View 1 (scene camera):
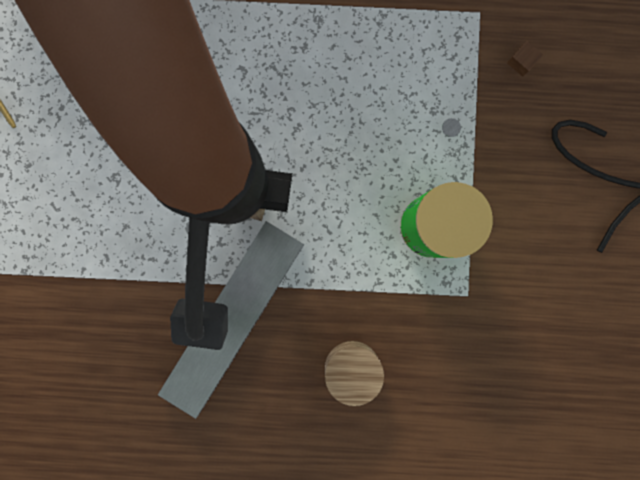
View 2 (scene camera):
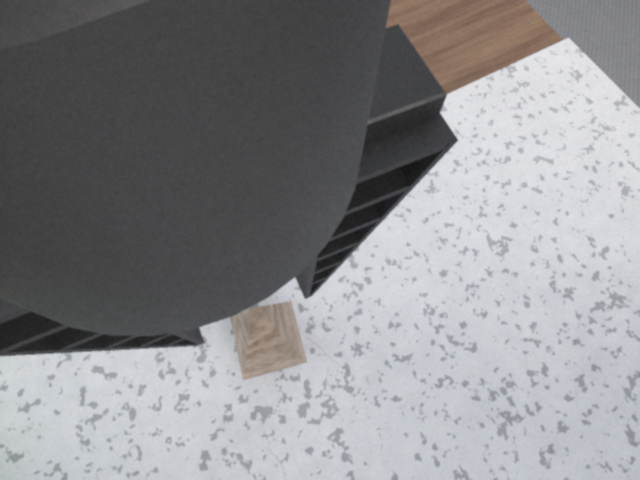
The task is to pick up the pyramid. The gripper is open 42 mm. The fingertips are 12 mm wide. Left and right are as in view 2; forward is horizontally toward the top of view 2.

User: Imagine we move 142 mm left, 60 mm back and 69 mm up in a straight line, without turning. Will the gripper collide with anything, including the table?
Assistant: No.
